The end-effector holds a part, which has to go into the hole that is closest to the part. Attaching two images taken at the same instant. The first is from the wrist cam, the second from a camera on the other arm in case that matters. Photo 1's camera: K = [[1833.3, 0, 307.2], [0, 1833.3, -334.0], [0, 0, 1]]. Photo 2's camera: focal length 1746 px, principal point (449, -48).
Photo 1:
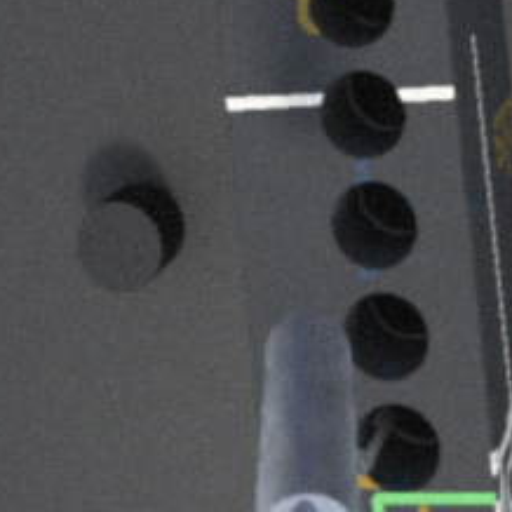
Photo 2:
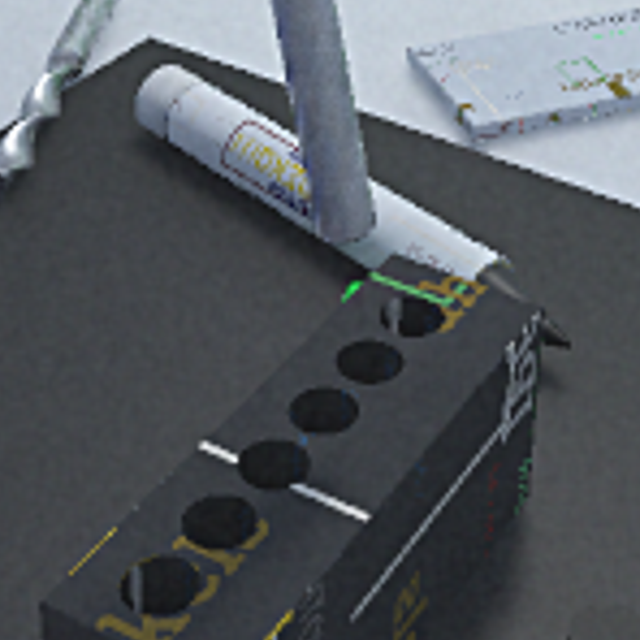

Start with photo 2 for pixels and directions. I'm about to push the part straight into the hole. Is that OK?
Not yet. Swing the part's rear end 11 deg right and 9 deg to the near side, pivoting on its leading end. Move the part 3.6 mm left and 3.8 mm to the near side. Then slide it straight in.

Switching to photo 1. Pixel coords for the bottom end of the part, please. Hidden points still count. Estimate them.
(308, 349)

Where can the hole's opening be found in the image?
(374, 225)

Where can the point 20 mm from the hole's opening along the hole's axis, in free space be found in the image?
(341, 268)

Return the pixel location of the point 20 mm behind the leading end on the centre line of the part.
(308, 414)

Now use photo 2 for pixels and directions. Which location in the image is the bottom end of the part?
(347, 232)

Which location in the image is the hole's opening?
(323, 410)

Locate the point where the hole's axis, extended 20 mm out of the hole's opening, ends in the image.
(325, 320)

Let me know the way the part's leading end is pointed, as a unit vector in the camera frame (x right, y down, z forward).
[0.16, 0.94, 0.29]

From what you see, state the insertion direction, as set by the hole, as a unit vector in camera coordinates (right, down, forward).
[-0.04, 0.90, 0.44]

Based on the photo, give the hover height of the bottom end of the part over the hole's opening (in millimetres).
35.9

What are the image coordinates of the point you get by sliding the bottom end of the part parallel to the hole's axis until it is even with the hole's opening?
(344, 396)

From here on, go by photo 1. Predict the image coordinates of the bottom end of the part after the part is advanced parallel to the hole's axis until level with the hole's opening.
(370, 261)
